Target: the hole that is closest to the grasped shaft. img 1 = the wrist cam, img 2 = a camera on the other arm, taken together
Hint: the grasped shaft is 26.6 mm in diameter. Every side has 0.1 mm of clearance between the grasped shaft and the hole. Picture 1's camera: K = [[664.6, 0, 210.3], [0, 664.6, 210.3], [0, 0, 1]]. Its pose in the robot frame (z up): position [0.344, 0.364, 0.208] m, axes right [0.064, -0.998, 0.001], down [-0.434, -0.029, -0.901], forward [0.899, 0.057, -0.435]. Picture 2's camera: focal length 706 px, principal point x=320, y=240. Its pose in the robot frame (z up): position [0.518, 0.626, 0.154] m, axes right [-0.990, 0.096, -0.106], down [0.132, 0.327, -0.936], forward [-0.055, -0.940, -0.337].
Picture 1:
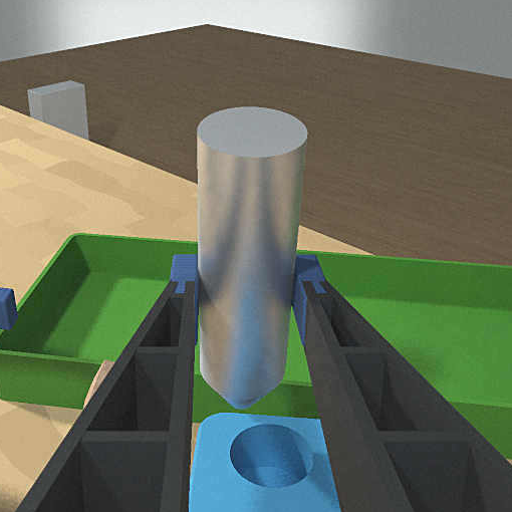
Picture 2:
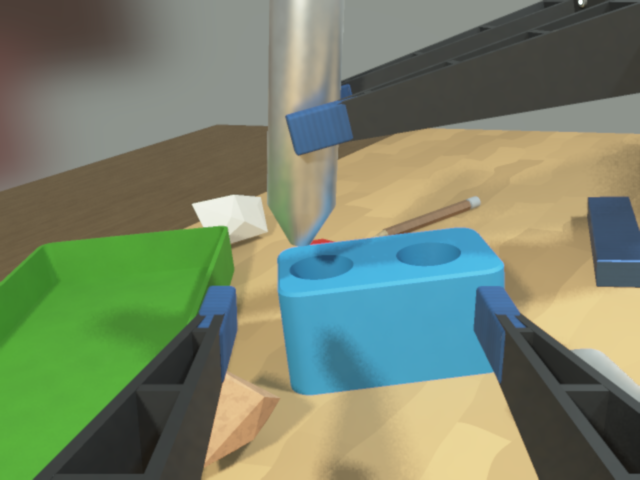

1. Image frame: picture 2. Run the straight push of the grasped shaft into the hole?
No. Tilt the grasped shaft's top 8° left, pivoting on its bottom. Move the grasped shaft 7.3 mm right and 10.6 mm to the far side. Then slide it straight in.
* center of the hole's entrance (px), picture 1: x=271, y=454
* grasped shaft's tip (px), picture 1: x=240, y=398
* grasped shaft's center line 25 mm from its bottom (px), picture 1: x=243, y=343
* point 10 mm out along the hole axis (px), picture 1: x=272, y=430
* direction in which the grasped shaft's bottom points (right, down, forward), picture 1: [0.00, 0.83, 0.56]
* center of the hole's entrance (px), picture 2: x=321, y=266
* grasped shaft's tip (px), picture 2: x=300, y=242
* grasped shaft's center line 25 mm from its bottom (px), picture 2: x=302, y=180
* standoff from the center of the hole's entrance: 15.3 mm
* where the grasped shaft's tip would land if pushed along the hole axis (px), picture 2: x=304, y=278
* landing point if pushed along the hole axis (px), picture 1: x=240, y=434
